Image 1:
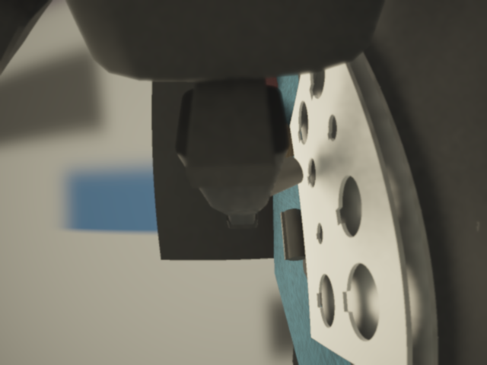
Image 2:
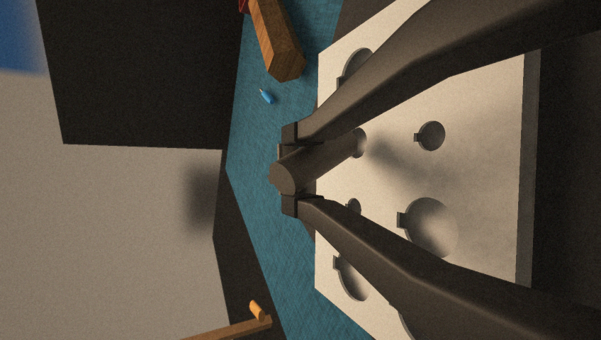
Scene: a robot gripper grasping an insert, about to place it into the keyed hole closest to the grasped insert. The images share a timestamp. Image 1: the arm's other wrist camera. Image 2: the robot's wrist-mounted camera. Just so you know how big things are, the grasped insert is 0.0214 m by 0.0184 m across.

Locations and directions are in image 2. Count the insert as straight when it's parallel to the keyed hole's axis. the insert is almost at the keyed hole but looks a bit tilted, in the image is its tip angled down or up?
its tip is angled up.
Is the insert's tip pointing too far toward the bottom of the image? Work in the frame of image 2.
No
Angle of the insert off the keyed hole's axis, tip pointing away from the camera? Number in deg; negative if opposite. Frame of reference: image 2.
14
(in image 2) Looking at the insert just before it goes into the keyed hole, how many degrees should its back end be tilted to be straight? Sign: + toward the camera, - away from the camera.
-14°
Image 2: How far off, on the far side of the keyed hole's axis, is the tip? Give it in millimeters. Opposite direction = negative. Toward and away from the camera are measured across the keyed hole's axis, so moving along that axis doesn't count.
-5.1
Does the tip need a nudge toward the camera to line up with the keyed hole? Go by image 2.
no
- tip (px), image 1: [294, 170]
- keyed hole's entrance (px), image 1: [311, 172]
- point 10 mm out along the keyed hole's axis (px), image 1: [297, 173]
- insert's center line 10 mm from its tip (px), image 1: [281, 175]
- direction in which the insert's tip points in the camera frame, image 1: [0.87, -0.34, 0.34]
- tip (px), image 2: [344, 141]
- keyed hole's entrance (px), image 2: [355, 142]
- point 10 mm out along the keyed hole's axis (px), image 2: [342, 142]
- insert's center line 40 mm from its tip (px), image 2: [295, 171]
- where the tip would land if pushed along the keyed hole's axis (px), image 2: [360, 142]
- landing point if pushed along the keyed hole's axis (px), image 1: [313, 169]
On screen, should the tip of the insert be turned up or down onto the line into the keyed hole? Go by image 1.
down
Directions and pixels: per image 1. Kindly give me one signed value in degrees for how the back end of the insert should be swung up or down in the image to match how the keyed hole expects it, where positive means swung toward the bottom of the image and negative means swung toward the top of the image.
-18°
